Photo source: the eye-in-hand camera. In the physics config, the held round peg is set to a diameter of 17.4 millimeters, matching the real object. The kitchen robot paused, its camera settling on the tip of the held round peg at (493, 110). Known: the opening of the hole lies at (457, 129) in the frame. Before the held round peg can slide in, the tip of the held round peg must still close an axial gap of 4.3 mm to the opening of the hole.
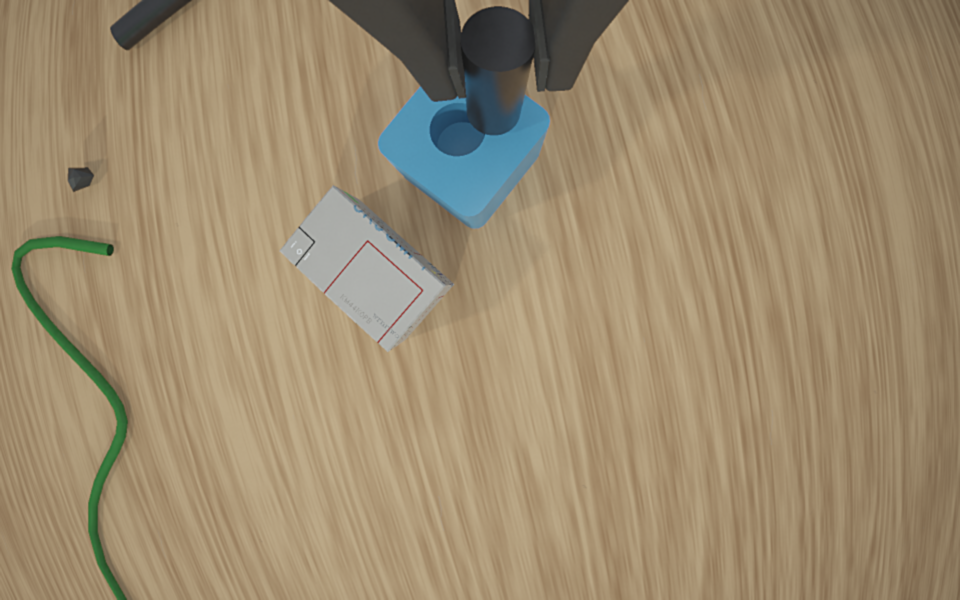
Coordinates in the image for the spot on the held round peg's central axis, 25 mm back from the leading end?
(495, 81)
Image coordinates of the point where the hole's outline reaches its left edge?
(429, 133)
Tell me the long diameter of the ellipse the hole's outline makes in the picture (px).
57
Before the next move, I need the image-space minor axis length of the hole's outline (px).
53
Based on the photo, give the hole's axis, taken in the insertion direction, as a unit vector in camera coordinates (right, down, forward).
[0.02, -0.04, 1.00]
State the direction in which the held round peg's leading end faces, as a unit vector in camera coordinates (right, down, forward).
[-0.01, -0.02, 1.00]
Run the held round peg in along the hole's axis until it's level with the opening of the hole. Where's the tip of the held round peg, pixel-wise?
(493, 114)
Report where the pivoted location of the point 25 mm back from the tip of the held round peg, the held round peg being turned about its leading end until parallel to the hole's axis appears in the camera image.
(493, 83)
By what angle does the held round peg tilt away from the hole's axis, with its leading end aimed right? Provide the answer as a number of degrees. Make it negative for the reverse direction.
-2
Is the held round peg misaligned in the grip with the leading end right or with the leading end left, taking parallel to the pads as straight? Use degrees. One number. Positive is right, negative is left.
-4
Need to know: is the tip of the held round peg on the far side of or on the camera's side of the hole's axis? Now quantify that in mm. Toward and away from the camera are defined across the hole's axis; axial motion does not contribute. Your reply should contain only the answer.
4 mm to the far side
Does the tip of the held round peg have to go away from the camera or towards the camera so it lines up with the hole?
Towards
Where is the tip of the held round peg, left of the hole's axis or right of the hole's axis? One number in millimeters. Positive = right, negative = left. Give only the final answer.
+12
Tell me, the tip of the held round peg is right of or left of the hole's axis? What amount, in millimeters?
12 mm right
